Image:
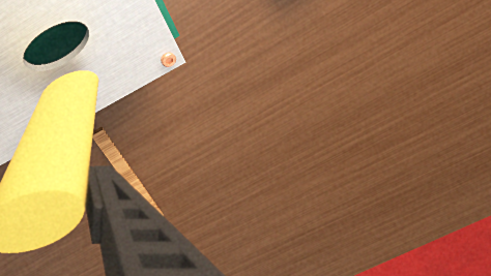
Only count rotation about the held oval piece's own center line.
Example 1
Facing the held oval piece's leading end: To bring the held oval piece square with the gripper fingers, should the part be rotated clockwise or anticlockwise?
anticlockwise
